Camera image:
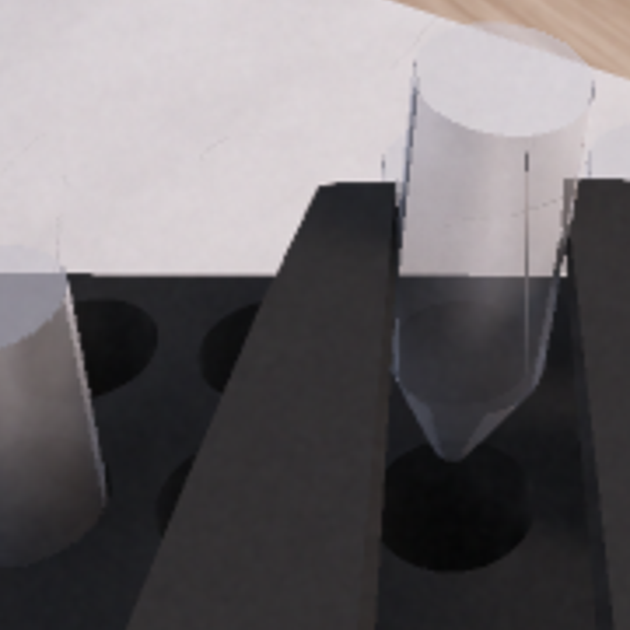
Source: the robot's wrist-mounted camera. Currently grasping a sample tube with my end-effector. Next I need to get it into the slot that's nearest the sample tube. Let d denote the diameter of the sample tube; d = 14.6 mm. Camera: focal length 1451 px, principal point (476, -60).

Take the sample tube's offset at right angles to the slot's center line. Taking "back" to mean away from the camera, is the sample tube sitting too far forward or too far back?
too far back
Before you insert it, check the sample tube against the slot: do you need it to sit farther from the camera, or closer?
Closer
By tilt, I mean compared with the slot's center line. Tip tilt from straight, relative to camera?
6° away from the camera.
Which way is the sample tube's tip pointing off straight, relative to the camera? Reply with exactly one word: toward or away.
away
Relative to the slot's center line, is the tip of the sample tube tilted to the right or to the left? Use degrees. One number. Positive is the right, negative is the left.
-7
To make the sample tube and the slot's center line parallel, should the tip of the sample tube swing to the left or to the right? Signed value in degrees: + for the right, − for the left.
7
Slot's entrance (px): (452, 502)
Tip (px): (451, 444)
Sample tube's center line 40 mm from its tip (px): (497, 122)
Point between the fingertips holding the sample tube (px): (480, 201)
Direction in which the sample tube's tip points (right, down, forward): [-0.10, 0.84, 0.53]
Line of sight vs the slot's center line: 42°
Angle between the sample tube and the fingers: 84°
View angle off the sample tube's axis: 39°
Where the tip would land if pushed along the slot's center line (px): (452, 470)
